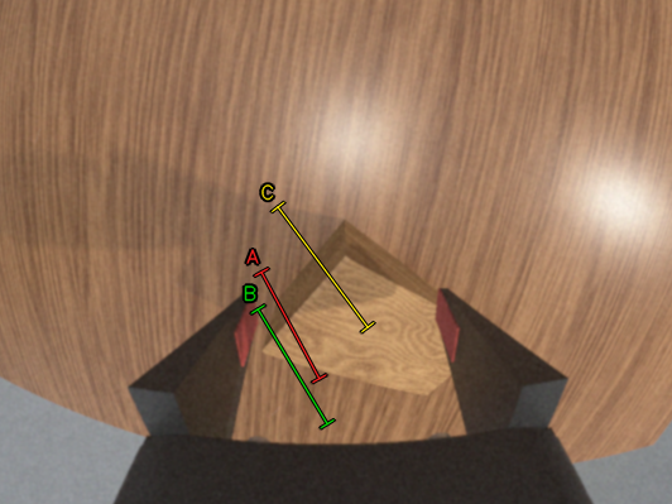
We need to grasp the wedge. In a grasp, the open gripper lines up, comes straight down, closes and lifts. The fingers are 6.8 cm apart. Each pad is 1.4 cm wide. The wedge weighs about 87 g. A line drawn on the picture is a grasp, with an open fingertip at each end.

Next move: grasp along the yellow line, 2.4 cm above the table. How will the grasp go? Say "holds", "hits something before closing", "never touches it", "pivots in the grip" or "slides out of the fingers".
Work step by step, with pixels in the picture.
Open fingertips: (277, 207) and (367, 327)
Way in: a finger hits the wedge at (356, 342).
Answer: hits something before closing
